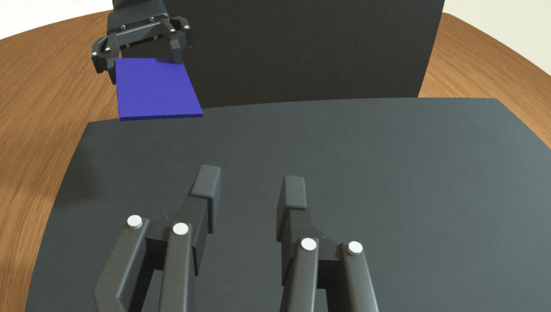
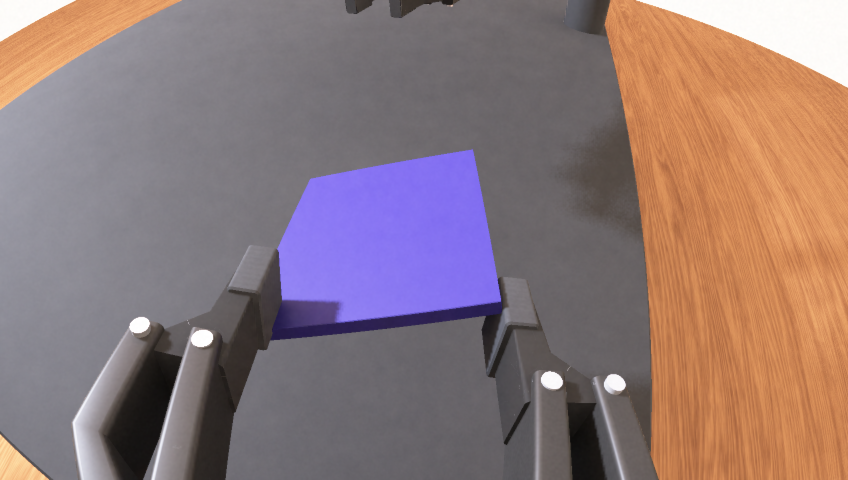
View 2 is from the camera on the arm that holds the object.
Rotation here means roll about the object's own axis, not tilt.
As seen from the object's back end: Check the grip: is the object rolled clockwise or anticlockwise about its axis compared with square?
anticlockwise

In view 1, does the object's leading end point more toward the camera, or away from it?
toward
